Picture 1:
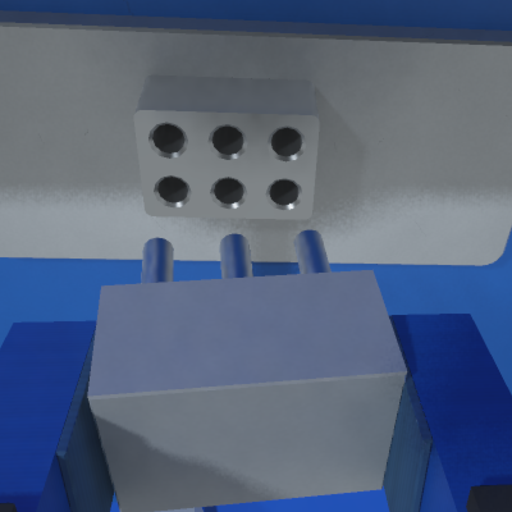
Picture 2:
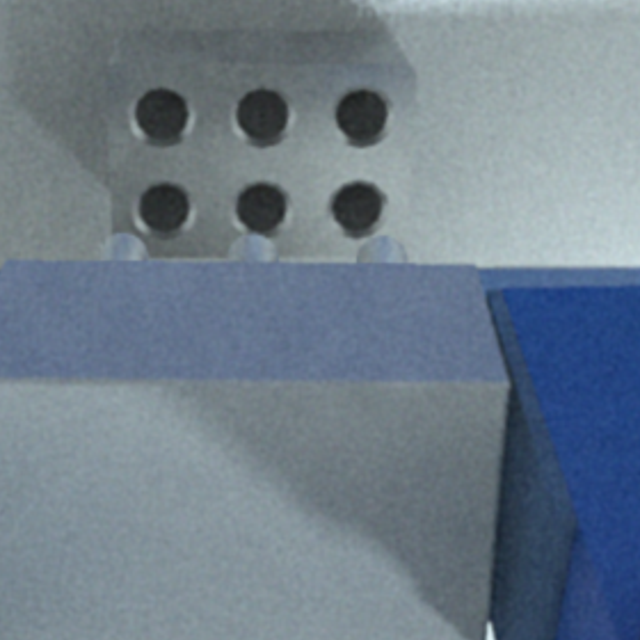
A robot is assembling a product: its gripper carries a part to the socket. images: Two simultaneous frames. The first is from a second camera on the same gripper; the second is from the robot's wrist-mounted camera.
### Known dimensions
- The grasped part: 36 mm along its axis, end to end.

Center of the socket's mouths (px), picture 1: [228, 168]
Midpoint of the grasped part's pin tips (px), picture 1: [235, 274]
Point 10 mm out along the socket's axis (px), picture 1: [226, 194]
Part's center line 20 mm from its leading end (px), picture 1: [244, 361]
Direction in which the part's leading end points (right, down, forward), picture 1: [-0.13, -0.68, 0.72]
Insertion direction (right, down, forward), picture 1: [-0.04, -0.68, 0.73]
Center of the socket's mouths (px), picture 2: [262, 164]
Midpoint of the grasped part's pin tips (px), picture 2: [253, 315]
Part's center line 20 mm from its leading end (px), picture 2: [240, 424]
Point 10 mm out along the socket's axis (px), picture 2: [266, 193]
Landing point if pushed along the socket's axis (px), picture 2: [241, 179]
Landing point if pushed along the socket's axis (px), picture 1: [240, 160]
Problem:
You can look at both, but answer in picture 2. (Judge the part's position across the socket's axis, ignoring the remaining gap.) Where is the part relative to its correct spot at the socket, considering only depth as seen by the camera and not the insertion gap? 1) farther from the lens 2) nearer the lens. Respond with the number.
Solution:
1
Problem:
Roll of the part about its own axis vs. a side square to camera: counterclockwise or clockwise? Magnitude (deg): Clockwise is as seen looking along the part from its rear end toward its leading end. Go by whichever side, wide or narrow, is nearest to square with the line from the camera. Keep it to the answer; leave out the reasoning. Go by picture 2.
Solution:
7° counterclockwise
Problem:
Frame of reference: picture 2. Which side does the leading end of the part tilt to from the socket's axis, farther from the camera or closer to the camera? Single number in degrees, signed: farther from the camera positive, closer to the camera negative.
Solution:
1
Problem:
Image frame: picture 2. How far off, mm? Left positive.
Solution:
2.7 mm
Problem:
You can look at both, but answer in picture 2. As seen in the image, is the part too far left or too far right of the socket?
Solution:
Too far left
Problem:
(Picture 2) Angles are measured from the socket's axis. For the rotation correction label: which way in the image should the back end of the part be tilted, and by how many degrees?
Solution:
Right, 5°
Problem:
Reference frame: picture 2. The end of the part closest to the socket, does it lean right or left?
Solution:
It leans right.
